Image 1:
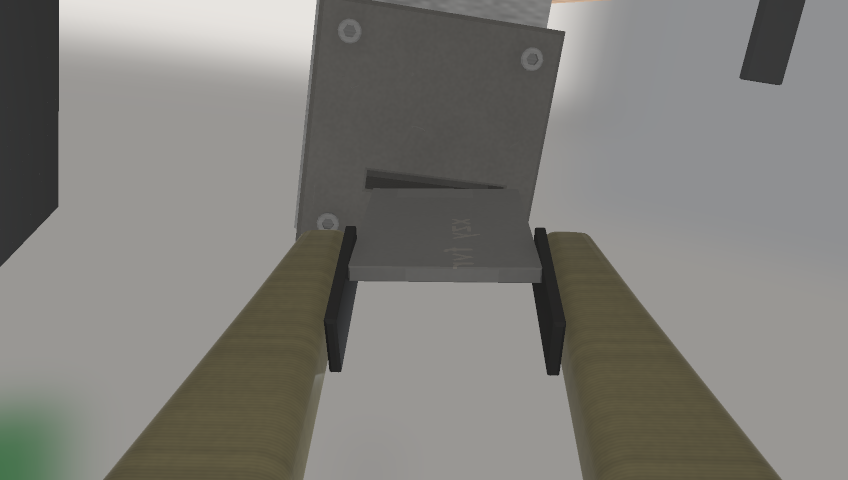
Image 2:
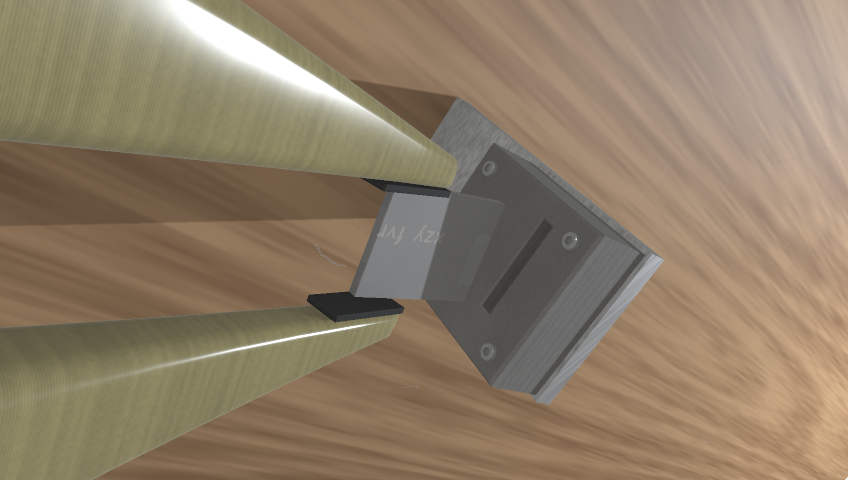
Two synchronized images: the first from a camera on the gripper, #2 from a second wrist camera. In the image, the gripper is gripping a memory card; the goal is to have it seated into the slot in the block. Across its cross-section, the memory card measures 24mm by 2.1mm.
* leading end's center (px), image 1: x=445, y=194
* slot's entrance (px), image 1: x=435, y=188
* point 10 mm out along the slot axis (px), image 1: x=442, y=200
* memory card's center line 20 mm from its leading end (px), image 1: x=445, y=239
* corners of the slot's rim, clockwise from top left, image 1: x=367, y=170, x=504, y=187, x=500, y=205, x=364, y=189
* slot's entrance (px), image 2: x=515, y=267
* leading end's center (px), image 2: x=481, y=251
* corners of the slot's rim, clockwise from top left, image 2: x=542, y=218, x=551, y=226, x=488, y=313, x=480, y=305
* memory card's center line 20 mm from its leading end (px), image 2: x=417, y=244
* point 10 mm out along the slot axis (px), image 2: x=487, y=256
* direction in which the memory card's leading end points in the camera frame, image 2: [0.71, 0.08, 0.70]
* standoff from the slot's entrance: 0.011 m
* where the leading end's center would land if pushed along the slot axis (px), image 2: x=512, y=263
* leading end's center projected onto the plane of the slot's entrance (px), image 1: x=437, y=181
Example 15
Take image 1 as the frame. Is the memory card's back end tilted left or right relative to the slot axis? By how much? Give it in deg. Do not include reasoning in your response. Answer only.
8° left
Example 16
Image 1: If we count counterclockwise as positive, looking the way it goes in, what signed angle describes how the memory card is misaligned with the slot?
9°
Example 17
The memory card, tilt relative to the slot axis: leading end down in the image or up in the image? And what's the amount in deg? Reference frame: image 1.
6° up
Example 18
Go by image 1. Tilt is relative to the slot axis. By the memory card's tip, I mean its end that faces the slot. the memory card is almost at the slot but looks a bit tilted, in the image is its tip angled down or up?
its tip is angled up.
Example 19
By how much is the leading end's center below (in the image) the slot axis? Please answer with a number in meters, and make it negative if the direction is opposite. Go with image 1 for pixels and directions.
-0.001
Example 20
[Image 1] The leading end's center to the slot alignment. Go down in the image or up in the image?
down
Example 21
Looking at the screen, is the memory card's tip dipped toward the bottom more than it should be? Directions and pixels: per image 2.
No
